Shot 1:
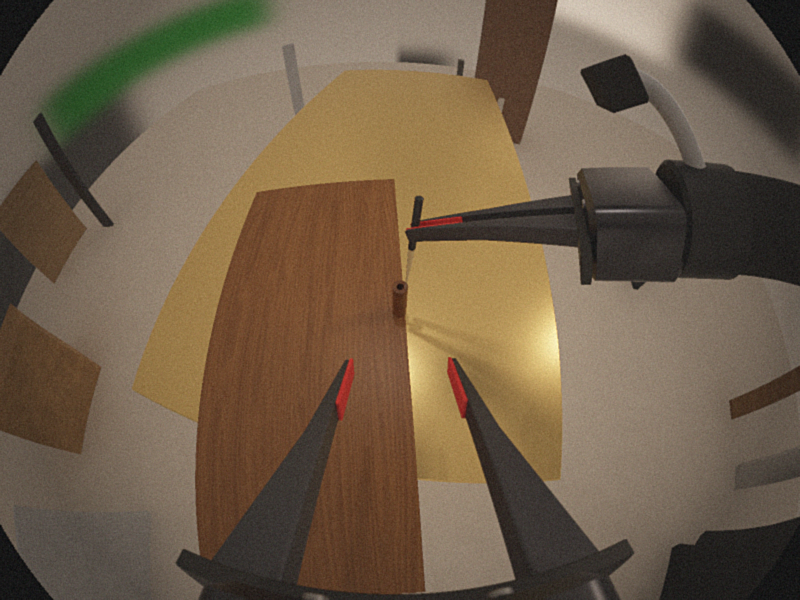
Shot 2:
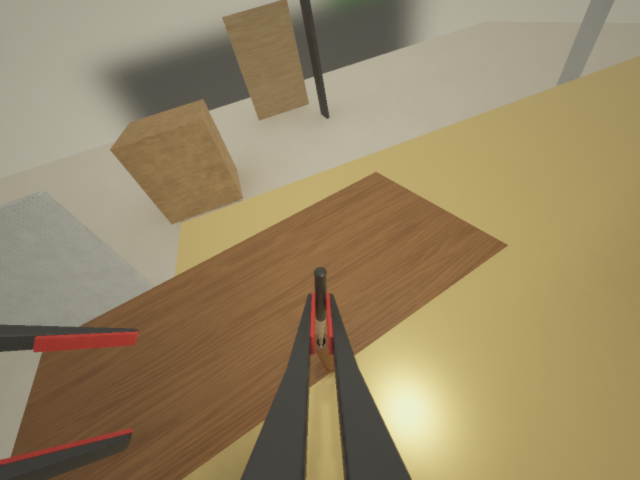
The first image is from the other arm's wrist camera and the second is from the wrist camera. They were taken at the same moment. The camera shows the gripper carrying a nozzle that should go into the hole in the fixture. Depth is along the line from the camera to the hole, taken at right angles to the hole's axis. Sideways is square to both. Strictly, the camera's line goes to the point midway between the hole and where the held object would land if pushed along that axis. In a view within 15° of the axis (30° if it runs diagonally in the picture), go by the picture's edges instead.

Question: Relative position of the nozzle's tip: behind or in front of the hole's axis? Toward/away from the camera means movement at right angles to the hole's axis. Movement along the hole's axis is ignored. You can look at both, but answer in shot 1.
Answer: in front
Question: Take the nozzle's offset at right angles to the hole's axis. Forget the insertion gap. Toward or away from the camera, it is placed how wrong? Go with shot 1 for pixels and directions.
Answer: Too much toward the camera
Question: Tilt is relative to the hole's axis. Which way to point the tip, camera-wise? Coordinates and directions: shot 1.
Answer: Away from the camera.
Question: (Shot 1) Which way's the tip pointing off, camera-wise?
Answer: Toward the camera.
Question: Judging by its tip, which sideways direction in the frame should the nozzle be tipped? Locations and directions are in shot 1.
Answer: Right
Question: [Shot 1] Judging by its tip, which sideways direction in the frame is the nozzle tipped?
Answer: Left
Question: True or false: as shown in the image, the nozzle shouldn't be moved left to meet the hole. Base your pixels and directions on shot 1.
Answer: False
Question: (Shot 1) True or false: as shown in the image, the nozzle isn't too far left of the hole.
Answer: True
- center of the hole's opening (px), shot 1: [400, 286]
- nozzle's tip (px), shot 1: [405, 288]
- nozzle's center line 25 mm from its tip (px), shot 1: [408, 269]
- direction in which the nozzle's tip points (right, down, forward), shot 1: [-0.09, 0.64, 0.76]
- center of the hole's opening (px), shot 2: [321, 341]
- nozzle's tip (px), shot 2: [321, 347]
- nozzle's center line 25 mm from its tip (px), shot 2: [320, 333]
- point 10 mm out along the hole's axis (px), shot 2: [318, 336]
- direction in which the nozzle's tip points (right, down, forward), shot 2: [0.01, 0.72, 0.70]
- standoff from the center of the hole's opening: 1.0 mm
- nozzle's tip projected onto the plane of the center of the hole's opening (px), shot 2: [321, 348]
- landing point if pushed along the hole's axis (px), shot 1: [405, 288]
